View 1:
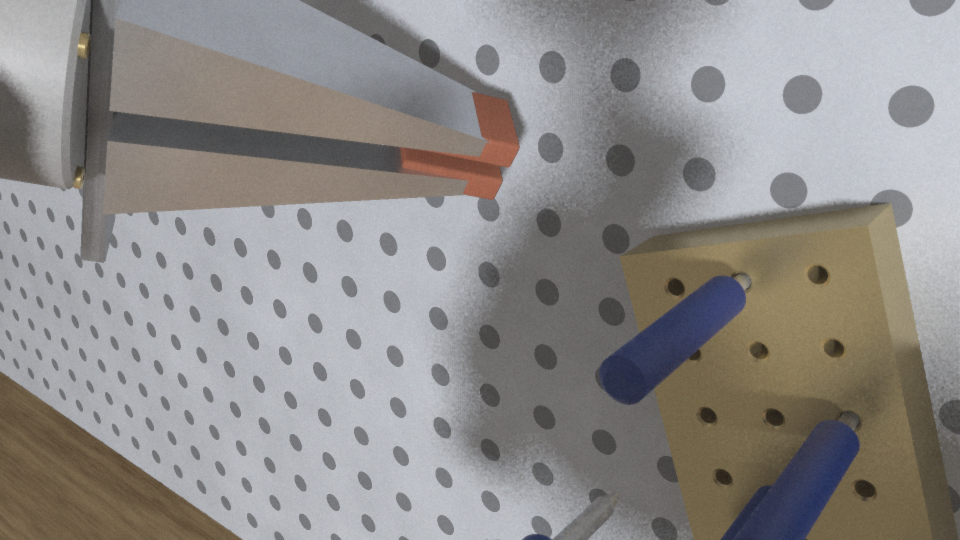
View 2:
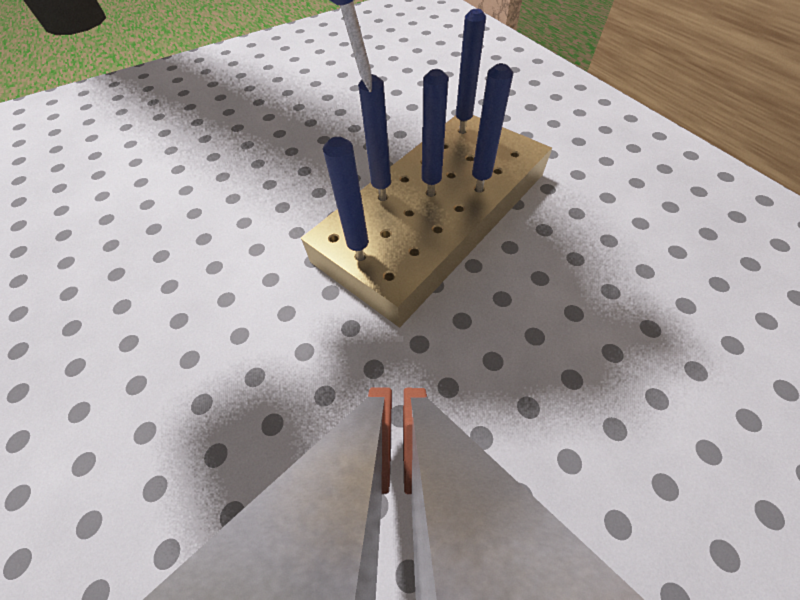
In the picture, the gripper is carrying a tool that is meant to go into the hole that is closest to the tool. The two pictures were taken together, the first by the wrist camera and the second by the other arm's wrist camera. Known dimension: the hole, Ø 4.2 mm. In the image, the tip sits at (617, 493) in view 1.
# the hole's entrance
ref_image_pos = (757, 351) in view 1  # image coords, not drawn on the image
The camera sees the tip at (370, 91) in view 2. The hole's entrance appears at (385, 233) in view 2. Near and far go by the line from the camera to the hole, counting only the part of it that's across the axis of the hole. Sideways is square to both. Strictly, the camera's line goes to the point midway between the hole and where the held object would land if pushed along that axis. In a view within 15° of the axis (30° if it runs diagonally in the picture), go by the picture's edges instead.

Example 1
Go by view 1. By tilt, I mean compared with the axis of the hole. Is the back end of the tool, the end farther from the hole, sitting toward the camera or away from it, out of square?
Toward the camera
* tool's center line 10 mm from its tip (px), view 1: (591, 519)
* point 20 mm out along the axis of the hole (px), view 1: (721, 388)
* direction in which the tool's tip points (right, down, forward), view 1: [0.56, -0.19, 0.81]
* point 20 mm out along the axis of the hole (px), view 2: (382, 199)
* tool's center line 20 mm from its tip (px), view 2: (349, 14)
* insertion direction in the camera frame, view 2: [0.04, 0.53, 0.85]
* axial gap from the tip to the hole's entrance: 0.0630 m
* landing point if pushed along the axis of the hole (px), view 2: (385, 233)
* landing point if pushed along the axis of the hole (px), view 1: (757, 351)
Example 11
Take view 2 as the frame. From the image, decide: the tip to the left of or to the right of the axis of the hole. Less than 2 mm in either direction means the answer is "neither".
neither
